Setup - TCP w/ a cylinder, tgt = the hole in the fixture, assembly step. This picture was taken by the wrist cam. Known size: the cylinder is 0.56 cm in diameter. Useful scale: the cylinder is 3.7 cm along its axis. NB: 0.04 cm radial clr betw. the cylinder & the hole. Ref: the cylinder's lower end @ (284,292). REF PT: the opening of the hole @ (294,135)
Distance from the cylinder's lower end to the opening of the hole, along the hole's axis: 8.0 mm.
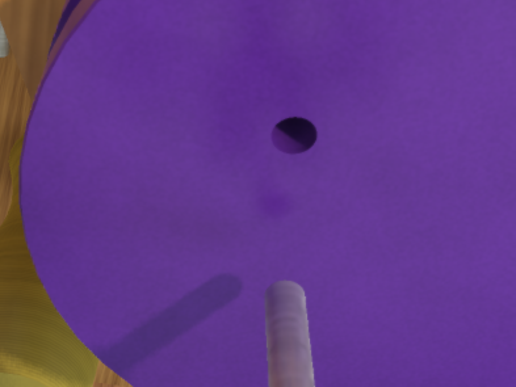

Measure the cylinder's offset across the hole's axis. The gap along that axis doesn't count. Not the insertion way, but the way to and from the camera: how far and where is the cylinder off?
20.3 mm too far from the camera
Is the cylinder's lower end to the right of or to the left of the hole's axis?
Left
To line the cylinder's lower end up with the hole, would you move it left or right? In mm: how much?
Right, 4.0 mm
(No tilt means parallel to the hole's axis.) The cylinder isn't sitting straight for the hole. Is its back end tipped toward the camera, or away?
Toward
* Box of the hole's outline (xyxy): [271, 117, 317, 153]
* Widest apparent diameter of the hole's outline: 46 px
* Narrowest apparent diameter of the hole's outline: 37 px
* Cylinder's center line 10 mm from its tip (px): (289,354)
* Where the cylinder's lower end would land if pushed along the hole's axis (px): (279,247)
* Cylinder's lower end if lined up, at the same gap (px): (300,176)
